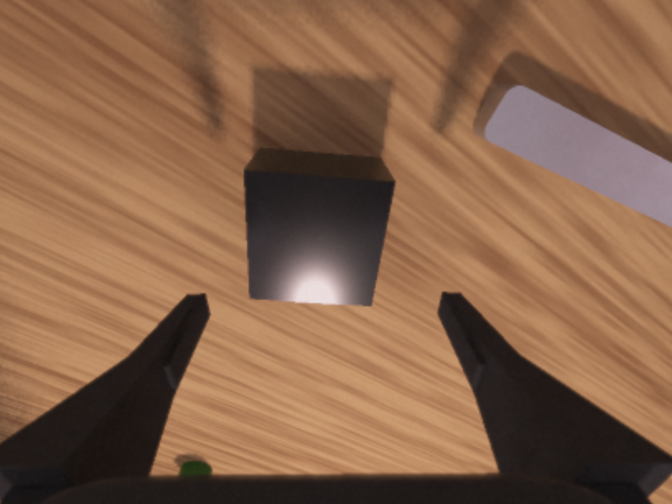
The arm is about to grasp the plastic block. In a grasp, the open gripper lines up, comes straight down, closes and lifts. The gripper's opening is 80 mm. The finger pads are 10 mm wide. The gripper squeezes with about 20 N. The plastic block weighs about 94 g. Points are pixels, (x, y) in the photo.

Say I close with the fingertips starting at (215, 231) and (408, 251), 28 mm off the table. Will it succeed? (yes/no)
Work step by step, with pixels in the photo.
Way in: clear.
The fingers overlap it by 7 mm from their tips.
Width at the pads: 52 mm
Once gripped, the pads press on it head-on.
Weight: about 94 g
Center of mass: (315, 227), 2 mm horizontally from the middle of where it's gripped
The pads can hold that.
Answer: yes
